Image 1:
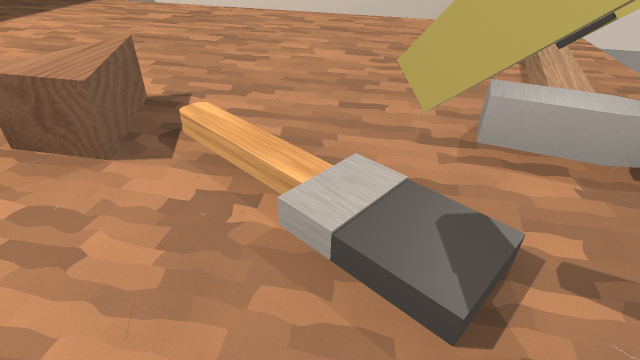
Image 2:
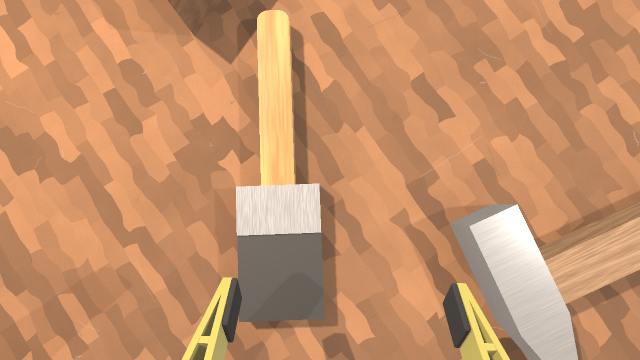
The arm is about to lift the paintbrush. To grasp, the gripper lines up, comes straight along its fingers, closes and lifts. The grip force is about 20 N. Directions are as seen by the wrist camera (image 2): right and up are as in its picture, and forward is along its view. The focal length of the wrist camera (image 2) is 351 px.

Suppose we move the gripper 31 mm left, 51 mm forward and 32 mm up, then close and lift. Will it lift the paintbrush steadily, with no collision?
Yes.

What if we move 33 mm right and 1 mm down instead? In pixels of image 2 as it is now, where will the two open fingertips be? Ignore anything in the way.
(326, 291) and (532, 296)

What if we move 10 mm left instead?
(214, 287) and (420, 293)

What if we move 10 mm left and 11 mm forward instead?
(222, 279) and (413, 284)

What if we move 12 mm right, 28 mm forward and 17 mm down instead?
(279, 305) and (449, 309)
